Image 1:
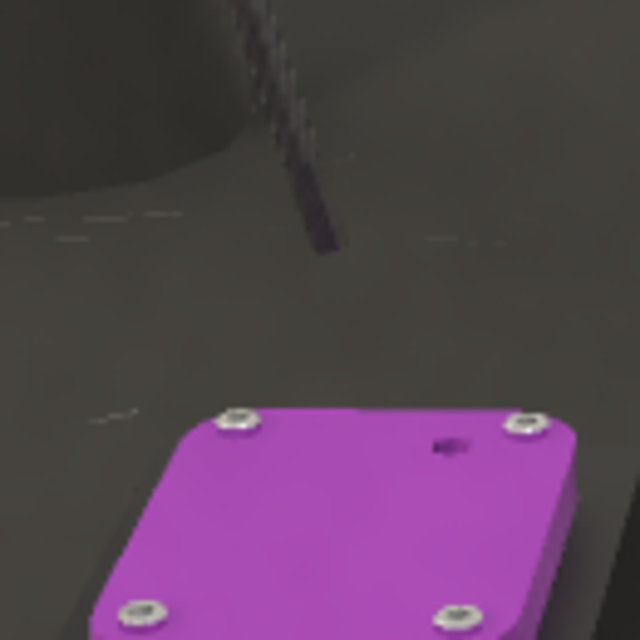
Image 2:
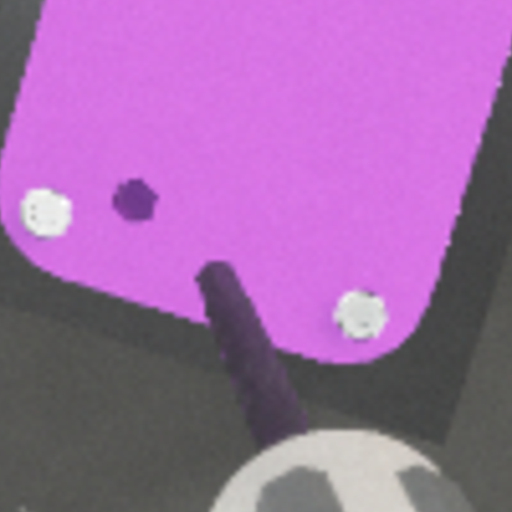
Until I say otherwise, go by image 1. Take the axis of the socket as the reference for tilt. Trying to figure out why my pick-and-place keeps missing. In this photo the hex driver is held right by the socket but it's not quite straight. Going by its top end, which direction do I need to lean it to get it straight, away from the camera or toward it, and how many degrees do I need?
Toward the camera, 5°
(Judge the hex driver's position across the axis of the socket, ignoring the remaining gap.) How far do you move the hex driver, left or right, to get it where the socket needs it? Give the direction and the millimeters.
11.3 mm right
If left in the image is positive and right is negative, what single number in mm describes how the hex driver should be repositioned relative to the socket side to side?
-11.3 mm
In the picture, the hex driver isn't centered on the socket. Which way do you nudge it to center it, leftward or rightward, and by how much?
Rightward, 11.3 mm
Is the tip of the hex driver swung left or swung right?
It's swung right.
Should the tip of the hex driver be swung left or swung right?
It should be swung left.
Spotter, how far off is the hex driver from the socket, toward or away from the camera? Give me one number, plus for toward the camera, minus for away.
-3.0 mm
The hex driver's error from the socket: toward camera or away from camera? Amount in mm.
Away from camera, 3.0 mm.
